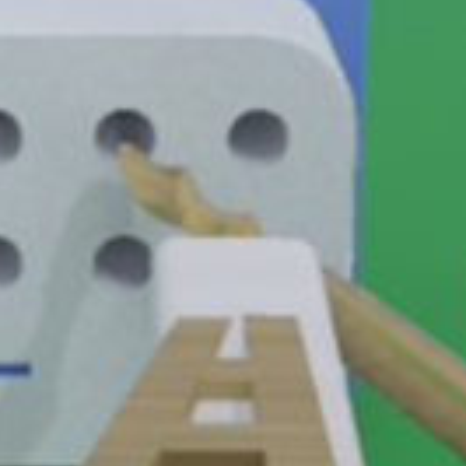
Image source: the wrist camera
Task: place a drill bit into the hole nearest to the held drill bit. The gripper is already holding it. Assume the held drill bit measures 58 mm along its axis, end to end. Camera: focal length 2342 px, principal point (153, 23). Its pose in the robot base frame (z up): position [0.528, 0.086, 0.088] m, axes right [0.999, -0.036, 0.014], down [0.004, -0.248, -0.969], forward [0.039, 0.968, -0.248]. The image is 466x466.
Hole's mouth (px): (125, 138)
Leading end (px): (136, 165)
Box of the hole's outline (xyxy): [93, 108, 156, 168]
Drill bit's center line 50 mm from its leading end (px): (448, 399)
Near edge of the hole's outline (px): (122, 108)
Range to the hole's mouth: 18.9 cm
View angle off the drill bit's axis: 28°
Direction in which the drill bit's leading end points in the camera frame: [-0.39, -0.23, 0.89]
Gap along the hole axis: 2.4 mm
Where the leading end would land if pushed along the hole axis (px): (135, 156)
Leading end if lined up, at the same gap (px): (126, 147)
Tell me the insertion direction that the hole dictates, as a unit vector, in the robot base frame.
[0.00, 1.00, 0.00]
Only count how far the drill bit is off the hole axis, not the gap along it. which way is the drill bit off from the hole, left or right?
right
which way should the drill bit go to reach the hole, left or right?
left
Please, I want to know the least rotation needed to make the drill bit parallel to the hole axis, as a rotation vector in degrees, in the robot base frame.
[0, 0, -21]
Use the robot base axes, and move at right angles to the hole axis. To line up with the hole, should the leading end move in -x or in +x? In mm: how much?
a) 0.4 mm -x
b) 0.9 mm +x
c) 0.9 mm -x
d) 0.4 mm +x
c
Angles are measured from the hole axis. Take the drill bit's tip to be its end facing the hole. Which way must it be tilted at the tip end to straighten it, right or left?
right
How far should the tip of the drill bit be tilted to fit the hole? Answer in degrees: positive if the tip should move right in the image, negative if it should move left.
+20°
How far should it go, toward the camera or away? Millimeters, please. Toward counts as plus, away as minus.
+1.6 mm
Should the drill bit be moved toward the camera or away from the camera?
toward the camera
